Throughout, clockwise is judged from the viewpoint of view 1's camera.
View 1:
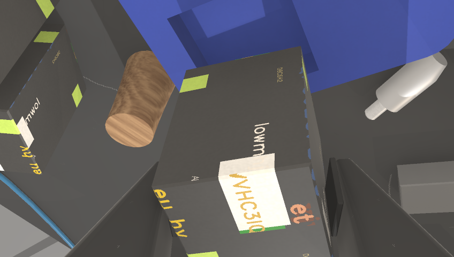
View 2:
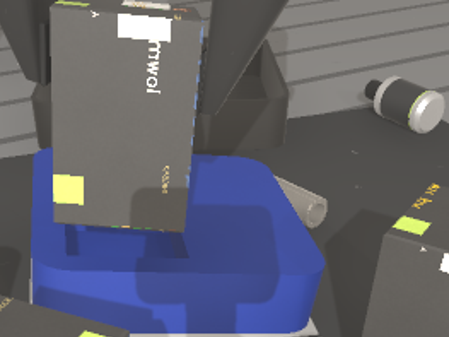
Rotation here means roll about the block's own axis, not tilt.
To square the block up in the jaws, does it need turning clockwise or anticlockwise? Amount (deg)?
Clockwise, 13 deg

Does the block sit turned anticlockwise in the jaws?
Yes
